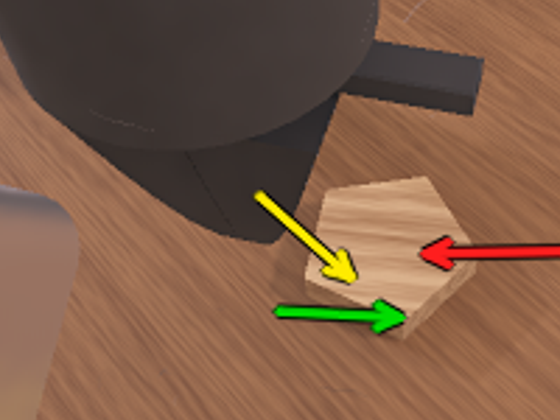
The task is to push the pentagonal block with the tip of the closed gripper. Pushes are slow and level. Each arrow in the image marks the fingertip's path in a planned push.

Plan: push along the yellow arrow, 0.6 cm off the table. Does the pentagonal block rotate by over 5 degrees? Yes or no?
Yes
